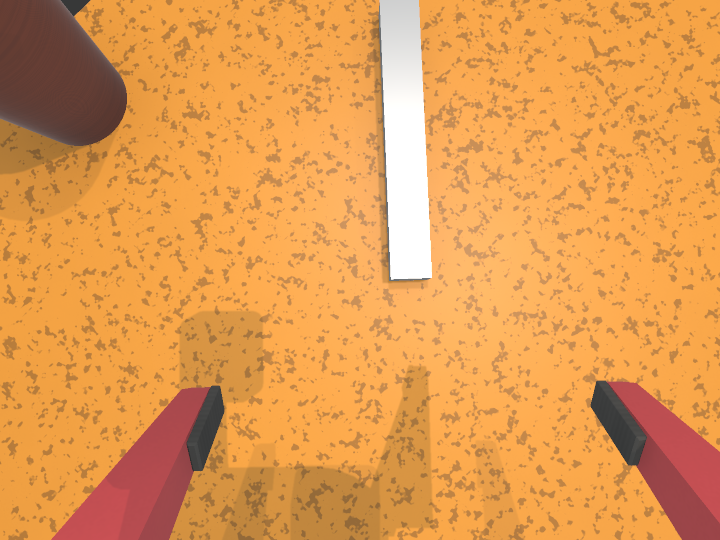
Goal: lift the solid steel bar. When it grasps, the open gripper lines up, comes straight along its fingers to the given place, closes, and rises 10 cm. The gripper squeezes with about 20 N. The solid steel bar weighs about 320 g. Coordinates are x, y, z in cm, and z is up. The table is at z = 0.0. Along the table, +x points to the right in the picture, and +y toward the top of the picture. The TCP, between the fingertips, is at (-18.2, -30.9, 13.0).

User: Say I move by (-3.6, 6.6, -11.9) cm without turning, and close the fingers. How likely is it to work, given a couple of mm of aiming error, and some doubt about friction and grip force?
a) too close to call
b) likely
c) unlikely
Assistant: c
